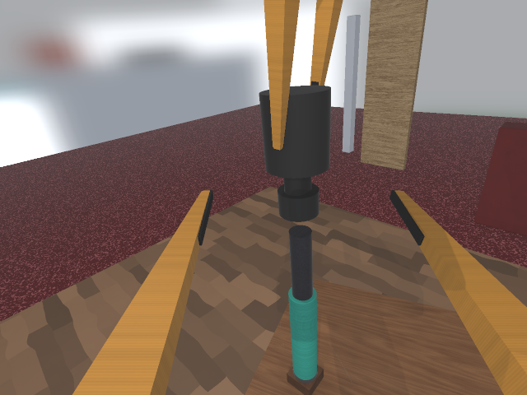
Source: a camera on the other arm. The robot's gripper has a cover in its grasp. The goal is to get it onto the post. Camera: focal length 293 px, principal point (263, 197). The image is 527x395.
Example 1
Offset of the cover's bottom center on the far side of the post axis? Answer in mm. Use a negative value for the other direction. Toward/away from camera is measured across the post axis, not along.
-6.0

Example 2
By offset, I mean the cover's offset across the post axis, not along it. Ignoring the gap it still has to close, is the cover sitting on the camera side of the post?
Yes

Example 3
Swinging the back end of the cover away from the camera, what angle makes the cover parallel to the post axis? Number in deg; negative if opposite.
0
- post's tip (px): (300, 231)
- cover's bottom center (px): (298, 211)
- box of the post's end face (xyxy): [288, 225, 311, 237]
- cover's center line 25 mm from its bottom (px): (297, 178)
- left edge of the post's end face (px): (288, 231)
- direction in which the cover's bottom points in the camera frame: [0.08, 0.89, 0.44]
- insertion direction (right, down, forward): [0.08, 0.89, 0.44]
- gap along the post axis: 19.8 mm
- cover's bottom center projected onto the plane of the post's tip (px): (299, 235)
